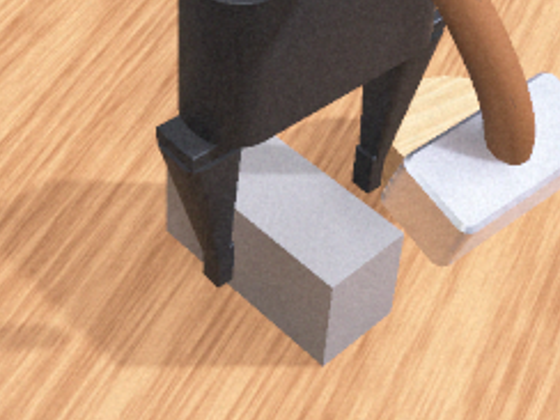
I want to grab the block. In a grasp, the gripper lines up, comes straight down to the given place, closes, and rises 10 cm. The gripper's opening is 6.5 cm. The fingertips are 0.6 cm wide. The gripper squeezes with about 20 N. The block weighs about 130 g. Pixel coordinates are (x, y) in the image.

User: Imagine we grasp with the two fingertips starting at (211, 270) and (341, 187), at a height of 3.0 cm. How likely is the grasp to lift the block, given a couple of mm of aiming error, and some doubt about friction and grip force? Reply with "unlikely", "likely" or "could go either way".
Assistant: likely
